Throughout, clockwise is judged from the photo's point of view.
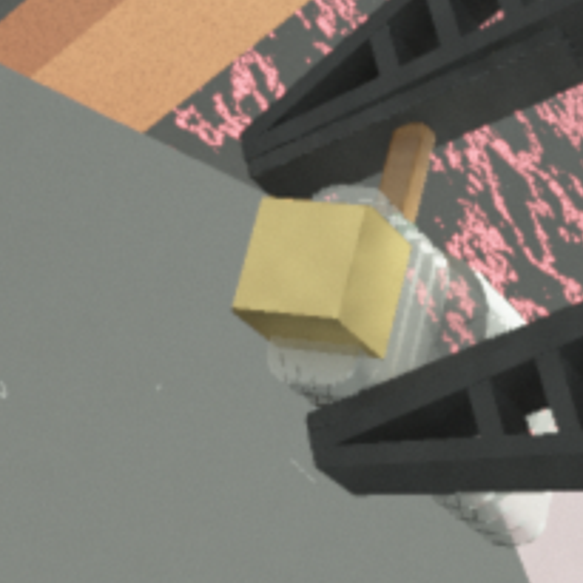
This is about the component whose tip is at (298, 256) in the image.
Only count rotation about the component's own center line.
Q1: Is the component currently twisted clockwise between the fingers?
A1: yes
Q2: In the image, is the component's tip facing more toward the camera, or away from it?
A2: toward
